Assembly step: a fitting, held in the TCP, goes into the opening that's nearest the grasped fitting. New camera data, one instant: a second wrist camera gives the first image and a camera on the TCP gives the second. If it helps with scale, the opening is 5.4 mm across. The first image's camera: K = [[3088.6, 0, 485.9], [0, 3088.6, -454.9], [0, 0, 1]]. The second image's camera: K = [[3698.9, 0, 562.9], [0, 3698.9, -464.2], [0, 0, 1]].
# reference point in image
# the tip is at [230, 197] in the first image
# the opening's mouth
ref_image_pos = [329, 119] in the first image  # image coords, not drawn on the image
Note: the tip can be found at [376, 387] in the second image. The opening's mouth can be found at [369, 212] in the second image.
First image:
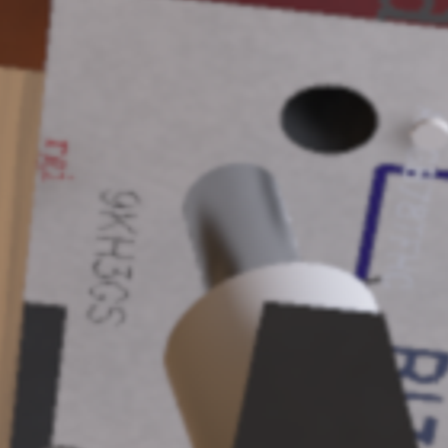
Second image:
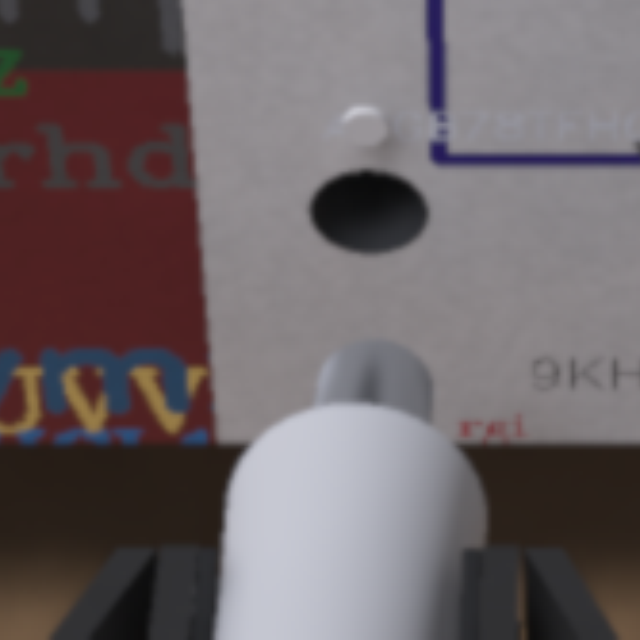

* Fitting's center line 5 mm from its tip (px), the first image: [250, 268]
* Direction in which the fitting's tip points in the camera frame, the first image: [-0.27, -0.56, 0.78]
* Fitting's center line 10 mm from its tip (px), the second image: [356, 518]
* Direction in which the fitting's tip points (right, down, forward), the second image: [0.03, -0.33, 0.94]
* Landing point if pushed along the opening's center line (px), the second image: [381, 288]
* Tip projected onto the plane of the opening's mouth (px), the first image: [238, 115]
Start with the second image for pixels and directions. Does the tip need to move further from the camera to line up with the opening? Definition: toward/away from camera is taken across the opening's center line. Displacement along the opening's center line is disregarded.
No
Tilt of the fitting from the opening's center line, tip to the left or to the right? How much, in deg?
3 degrees right
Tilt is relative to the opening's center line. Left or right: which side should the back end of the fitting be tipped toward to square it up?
Right
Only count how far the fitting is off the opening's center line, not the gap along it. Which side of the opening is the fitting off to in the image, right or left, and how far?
Right, 0.7 mm
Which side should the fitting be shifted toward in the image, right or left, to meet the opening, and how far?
Left, 0.7 mm
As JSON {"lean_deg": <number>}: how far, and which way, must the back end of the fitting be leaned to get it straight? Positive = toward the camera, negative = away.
{"lean_deg": -16}
